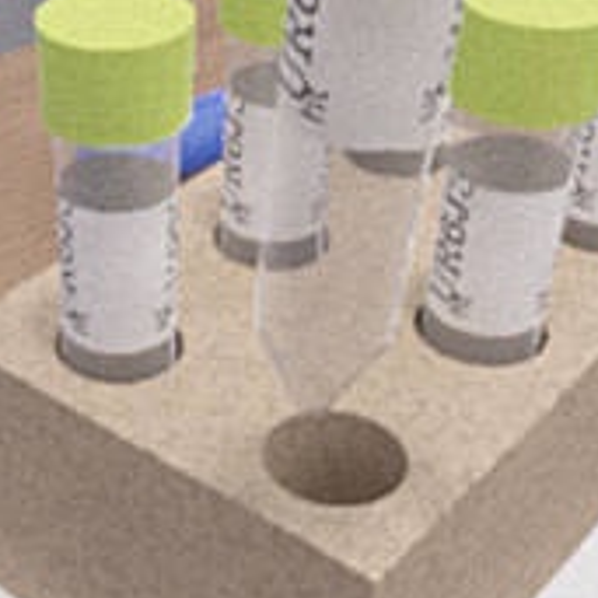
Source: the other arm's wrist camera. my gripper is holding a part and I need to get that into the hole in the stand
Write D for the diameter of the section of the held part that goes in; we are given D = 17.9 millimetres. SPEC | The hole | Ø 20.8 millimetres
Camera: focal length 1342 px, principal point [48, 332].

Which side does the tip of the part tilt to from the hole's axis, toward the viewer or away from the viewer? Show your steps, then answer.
Tip at [310, 405]
50 mm back along its center line: [358, 99]
If it were straight, that would be at [342, 70]
The difference has a component of 24.5 px toward the viewer
At about 3.96 px/mm, that's 24.5 / 3.96 = 6.2 mm
Its top leans asin(6.2 / 50) = 7° that way, so its tip points away from the viewer
Answer: Away
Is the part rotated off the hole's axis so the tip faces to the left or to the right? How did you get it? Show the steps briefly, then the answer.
Tip at [310, 405]
50 mm back along its center line: [358, 99]
If it were straight, that would be at [342, 70]
The difference has a component of 19.2 px to the right
At about 9.03 px/mm, that's 19.2 / 9.03 = 2.1 mm
Its top leans asin(2.1 / 50) = 2° that way, so its tip points to the left
Answer: Left
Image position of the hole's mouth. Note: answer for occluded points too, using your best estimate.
[334, 456]
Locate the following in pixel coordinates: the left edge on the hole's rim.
[261, 447]
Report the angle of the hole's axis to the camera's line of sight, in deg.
49 deg
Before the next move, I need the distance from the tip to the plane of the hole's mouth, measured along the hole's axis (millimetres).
10.6 mm
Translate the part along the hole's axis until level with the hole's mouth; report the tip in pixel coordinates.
[304, 462]
